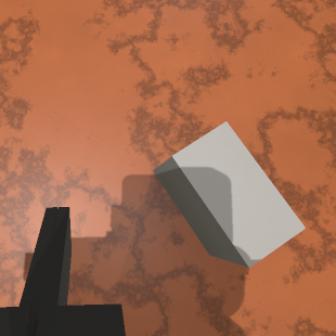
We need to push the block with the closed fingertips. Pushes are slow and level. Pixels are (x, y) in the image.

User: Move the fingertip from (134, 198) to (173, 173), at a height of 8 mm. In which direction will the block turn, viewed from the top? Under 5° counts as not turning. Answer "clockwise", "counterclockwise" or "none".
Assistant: clockwise
